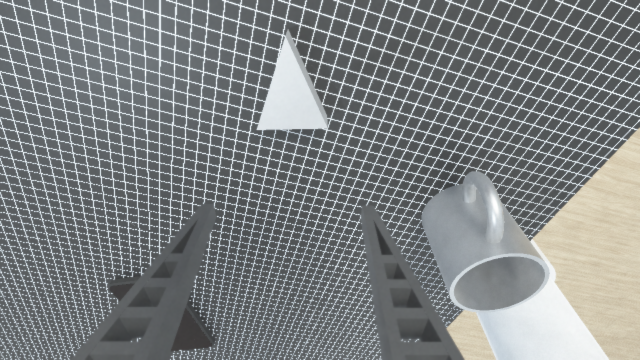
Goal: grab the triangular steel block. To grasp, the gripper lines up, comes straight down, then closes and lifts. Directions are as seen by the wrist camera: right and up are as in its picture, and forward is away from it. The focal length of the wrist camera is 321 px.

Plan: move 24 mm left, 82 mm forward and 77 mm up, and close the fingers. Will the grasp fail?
Yes

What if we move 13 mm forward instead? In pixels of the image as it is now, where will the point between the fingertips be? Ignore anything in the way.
(291, 209)

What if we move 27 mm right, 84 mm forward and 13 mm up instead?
(340, 180)

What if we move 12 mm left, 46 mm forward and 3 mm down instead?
(276, 209)

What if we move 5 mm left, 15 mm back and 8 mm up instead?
(270, 193)

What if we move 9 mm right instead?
(309, 210)

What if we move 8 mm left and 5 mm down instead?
(269, 223)

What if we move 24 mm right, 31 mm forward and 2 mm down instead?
(341, 209)

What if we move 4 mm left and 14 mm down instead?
(279, 243)
